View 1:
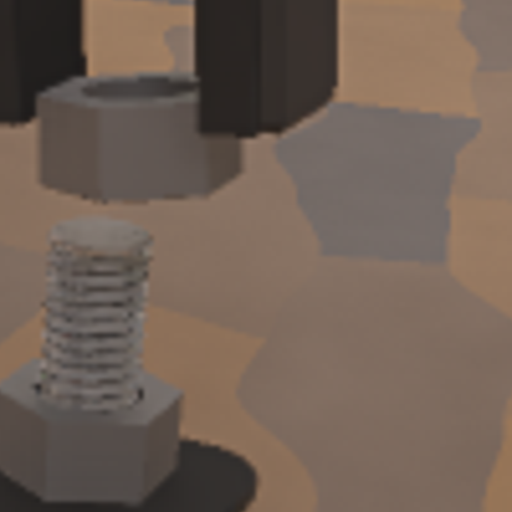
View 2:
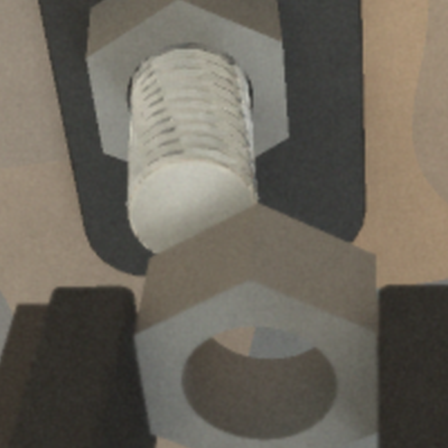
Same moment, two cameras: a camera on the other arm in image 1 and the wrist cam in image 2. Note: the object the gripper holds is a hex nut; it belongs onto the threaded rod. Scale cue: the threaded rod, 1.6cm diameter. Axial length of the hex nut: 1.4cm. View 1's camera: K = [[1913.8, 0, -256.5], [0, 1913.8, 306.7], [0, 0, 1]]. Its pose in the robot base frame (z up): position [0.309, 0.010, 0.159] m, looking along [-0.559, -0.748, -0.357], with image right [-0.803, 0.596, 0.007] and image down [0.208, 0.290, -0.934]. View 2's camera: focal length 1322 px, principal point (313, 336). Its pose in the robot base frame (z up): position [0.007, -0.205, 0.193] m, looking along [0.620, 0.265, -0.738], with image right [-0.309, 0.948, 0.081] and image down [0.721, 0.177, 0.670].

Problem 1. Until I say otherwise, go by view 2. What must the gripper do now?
Tilt the hex nut's back end 6.6° right, pivoting on its leading end. Shift the hex nut 8.1 mm left and 5.2 mm toward the camera. Then guide it straight on.
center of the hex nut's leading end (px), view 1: (141, 180)
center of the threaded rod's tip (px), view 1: (100, 232)
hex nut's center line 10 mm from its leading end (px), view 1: (140, 113)
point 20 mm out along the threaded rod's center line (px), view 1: (110, 105)
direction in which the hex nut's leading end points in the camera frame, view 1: [0.08, 0.96, 0.28]
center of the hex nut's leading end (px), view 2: (266, 305)
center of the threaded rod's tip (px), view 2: (193, 215)
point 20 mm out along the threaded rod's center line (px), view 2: (195, 326)
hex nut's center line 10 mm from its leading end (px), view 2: (261, 363)
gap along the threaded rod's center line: 11.1 mm
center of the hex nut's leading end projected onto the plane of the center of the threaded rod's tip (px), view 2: (261, 246)
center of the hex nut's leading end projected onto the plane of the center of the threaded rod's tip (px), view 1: (135, 252)
